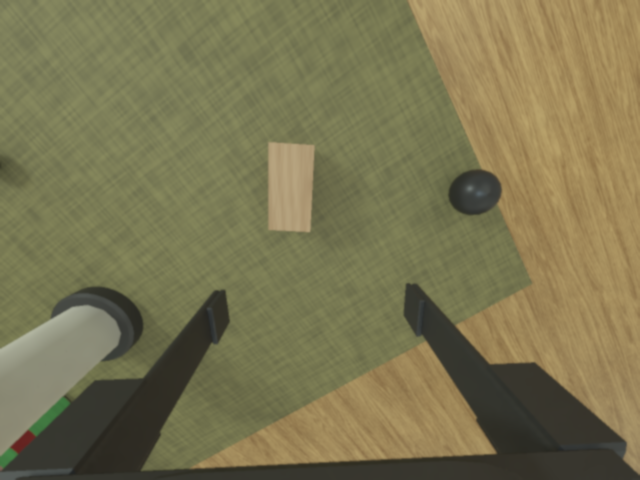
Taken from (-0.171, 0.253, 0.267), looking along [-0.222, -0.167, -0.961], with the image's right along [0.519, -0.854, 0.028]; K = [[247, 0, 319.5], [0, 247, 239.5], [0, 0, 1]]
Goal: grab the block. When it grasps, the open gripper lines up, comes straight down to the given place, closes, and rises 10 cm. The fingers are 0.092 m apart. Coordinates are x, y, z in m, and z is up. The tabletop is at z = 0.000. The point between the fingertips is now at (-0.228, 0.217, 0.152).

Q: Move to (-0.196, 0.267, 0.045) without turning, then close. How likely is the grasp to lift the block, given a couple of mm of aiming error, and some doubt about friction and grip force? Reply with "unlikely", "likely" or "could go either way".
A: could go either way
